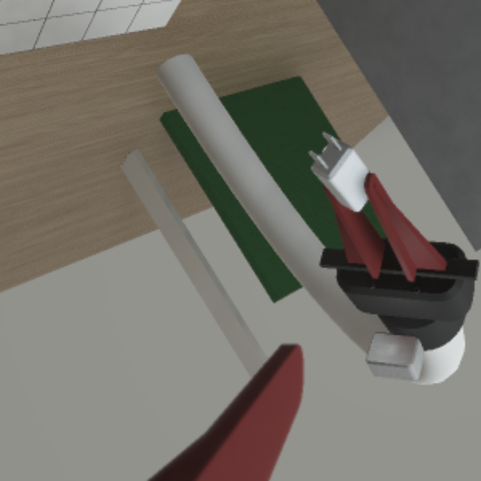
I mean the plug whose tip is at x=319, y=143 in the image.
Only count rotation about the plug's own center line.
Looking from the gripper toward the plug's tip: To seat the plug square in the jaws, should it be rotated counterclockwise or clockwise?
Clockwise
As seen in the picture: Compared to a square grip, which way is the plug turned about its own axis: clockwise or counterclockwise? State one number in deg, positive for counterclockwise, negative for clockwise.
-25
